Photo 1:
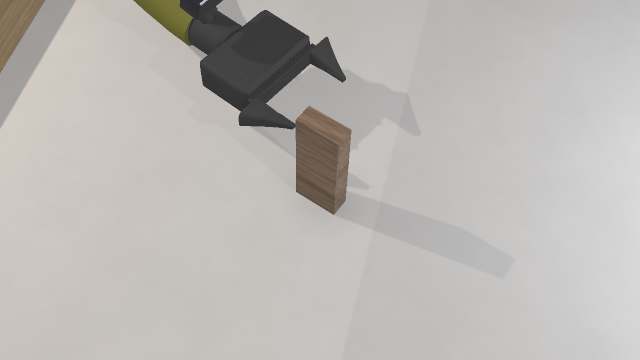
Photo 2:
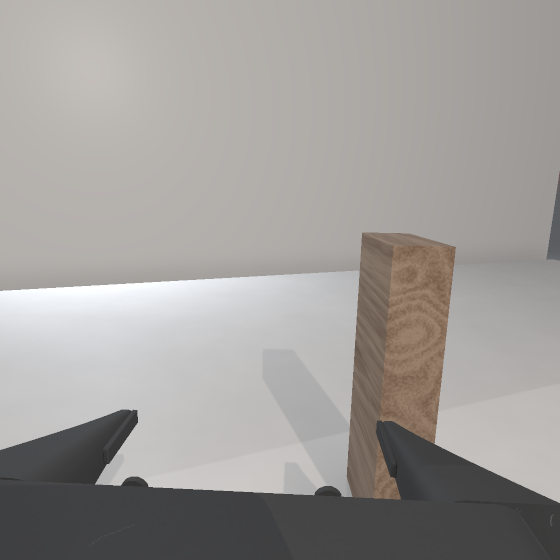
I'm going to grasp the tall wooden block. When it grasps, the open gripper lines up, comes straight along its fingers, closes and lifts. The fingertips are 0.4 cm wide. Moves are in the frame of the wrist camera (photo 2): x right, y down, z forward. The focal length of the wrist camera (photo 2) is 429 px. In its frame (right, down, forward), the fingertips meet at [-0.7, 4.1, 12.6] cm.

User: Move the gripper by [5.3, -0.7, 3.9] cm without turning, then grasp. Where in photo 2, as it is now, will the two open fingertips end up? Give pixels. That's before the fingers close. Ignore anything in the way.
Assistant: [307, 364] and [491, 372]

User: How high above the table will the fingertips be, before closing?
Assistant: 6.4 cm

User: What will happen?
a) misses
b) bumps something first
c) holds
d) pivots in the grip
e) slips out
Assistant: c
